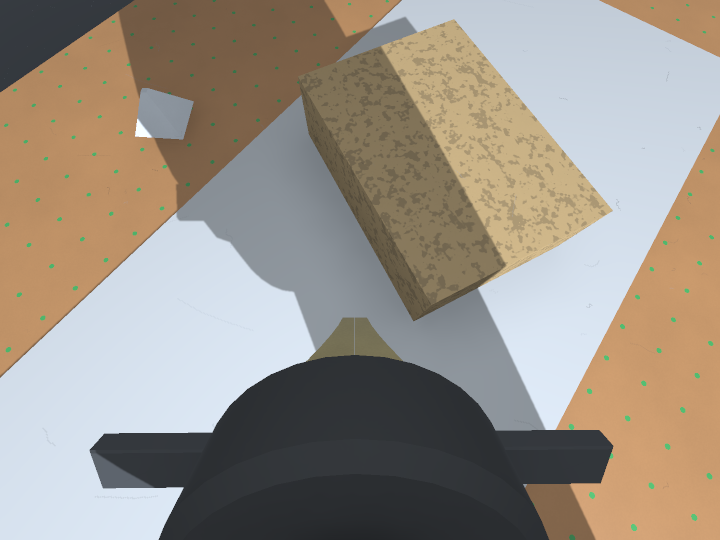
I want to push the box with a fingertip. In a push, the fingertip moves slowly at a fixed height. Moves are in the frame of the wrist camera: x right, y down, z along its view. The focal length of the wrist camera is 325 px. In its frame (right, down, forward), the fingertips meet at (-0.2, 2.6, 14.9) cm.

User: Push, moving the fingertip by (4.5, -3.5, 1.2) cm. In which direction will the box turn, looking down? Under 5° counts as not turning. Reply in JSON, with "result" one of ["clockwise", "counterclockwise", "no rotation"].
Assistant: {"result": "counterclockwise"}

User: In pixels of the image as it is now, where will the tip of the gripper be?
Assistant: (445, 250)

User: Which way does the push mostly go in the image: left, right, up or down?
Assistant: right

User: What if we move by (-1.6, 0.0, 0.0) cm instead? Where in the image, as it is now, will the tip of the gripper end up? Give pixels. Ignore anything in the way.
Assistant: (319, 325)

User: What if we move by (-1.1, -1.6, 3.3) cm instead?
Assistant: (335, 287)

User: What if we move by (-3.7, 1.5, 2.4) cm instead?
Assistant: (286, 346)

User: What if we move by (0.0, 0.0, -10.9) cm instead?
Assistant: (340, 477)

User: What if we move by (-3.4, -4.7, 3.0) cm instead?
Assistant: (294, 231)

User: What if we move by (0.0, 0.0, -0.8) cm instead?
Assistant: (354, 329)
